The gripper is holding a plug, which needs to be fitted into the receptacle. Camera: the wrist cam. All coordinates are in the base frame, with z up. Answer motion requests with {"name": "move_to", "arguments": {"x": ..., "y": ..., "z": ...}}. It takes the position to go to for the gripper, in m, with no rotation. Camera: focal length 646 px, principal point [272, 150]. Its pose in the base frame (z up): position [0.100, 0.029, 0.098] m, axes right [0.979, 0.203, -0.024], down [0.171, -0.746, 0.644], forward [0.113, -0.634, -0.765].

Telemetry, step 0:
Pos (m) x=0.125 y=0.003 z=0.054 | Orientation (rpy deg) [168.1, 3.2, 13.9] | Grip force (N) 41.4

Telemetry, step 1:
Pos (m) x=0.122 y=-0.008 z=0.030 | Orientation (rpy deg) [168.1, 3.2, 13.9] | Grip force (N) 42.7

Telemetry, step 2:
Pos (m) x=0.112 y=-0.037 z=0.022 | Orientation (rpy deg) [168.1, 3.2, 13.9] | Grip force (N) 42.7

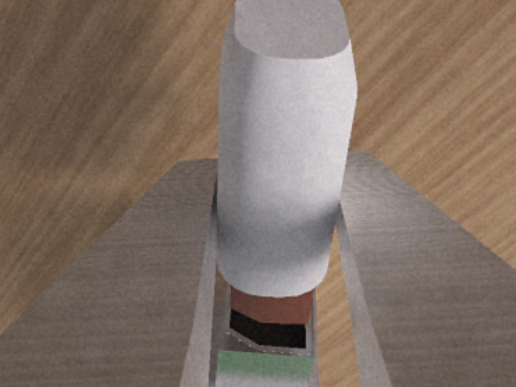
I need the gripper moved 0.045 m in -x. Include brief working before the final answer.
Now at x=0.112 y=-0.037 z=0.022
Move by x=-0.045 y=0.000 z=0.000
x: 0.112 - 0.045 = 0.067
y: -0.037 + 0.000 = -0.037
z: 0.022 + 0.000 = 0.022
Answer: {"name": "move_to", "arguments": {"x": 0.067, "y": -0.037, "z": 0.022}}

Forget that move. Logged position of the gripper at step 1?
x=0.122 y=-0.008 z=0.030
